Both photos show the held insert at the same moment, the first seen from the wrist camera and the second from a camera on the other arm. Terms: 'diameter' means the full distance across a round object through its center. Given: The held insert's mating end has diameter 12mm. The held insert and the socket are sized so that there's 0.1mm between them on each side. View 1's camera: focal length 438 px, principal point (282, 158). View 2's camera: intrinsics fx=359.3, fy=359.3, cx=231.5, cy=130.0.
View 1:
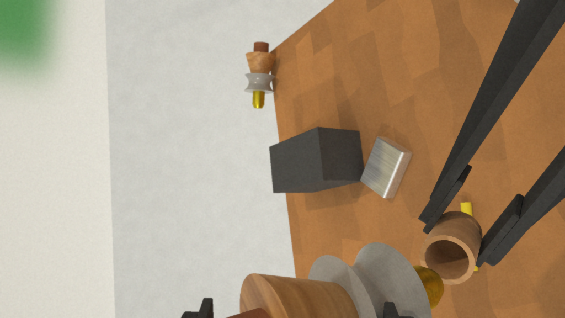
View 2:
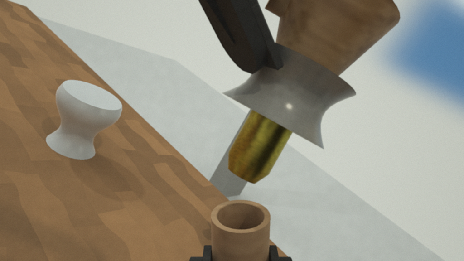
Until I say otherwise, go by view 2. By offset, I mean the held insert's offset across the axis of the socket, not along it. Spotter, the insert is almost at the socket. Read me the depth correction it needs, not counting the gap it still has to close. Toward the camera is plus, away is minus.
+3.9 mm
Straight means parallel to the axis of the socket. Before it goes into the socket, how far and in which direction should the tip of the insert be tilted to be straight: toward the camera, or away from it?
16° away from the camera
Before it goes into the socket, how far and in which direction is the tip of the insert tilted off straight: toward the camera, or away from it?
16° toward the camera
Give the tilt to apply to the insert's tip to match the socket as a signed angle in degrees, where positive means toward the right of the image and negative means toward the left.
+28°
